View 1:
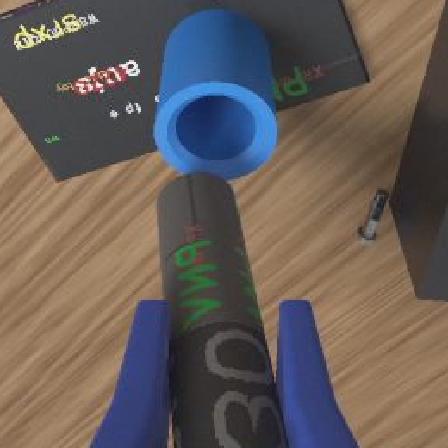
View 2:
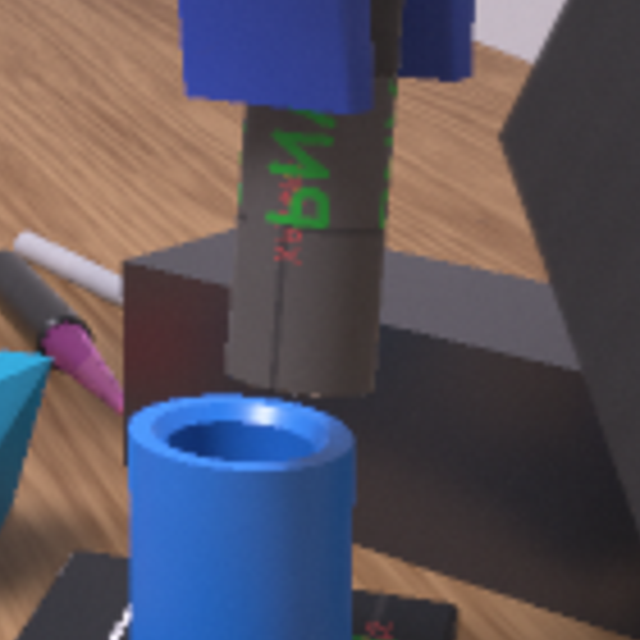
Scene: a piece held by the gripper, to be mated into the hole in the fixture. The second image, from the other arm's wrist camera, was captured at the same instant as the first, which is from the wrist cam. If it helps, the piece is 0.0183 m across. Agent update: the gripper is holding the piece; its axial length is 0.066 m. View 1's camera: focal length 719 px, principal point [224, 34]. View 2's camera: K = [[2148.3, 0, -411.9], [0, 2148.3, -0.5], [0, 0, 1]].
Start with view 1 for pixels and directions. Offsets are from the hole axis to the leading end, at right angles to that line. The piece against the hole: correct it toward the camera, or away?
toward the camera

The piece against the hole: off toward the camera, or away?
away

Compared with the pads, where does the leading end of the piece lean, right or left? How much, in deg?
Left, 8 degrees

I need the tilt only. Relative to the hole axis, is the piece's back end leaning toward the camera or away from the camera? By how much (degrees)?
0 degrees

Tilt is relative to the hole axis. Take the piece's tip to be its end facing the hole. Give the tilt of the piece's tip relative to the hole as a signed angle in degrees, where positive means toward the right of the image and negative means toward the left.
-8°

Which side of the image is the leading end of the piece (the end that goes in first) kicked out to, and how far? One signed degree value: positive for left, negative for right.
8°
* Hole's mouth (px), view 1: [215, 133]
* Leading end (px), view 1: [195, 202]
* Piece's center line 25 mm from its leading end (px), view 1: [208, 287]
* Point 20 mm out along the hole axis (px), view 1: [214, 191]
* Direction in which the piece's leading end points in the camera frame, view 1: [-0.13, -0.48, 0.87]
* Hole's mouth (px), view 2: [239, 431]
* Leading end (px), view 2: [299, 381]
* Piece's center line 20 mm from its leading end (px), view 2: [310, 227]
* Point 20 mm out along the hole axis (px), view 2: [239, 287]
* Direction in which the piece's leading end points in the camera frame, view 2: [-0.05, 1.00, 0.06]
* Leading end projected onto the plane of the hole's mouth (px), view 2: [298, 461]
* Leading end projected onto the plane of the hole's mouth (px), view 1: [197, 171]

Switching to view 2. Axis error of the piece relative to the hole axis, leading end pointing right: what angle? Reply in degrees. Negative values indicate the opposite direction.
-4
